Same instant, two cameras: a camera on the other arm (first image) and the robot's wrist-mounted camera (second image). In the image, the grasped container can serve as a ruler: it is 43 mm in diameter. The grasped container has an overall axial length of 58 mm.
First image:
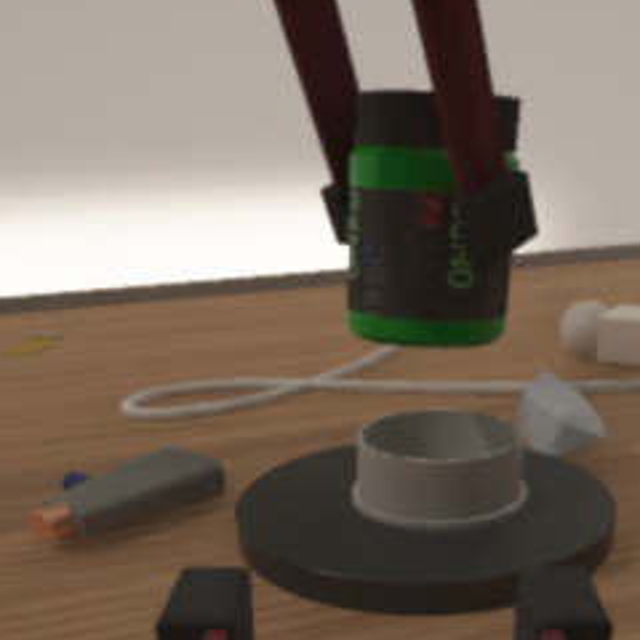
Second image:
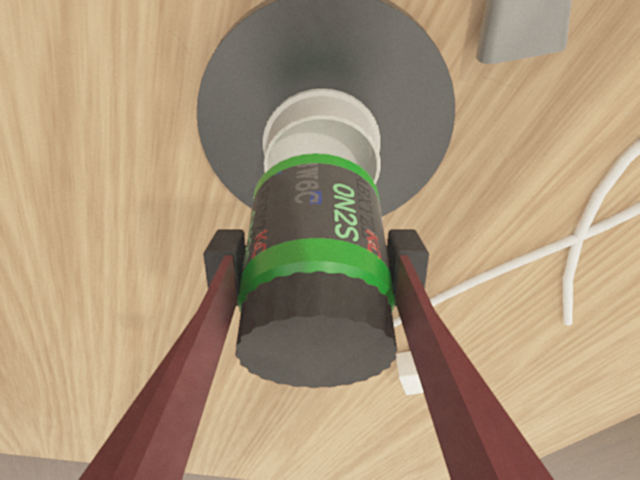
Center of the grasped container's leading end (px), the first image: [425, 335]
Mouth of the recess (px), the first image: [439, 433]
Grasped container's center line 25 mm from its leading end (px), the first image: [430, 238]
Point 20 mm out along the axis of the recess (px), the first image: [439, 365]
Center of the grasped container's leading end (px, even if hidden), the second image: [316, 200]
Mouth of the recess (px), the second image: [321, 170]
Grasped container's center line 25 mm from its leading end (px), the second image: [316, 255]
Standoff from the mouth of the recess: 29.9 mm
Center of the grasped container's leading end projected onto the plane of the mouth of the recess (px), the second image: [316, 154]
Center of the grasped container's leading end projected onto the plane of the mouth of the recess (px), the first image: [425, 440]
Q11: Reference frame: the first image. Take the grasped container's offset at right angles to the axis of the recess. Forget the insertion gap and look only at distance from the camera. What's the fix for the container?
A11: Move it away from the camera.
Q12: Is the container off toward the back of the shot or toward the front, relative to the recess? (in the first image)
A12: Toward the front
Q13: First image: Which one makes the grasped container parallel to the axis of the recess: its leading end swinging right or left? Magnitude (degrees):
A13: 3° right
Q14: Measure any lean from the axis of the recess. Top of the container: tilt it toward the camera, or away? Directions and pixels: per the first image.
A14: Toward
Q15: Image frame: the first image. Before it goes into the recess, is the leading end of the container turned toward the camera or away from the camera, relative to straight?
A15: toward
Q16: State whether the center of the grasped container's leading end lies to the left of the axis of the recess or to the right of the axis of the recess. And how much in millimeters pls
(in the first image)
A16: 3.9 mm left
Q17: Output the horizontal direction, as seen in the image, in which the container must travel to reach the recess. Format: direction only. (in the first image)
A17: right
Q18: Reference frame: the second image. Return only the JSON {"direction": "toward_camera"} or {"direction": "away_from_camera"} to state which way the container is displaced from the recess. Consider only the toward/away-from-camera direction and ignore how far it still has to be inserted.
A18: {"direction": "toward_camera"}
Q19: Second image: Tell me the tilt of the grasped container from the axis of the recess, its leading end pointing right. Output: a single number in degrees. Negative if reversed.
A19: 0
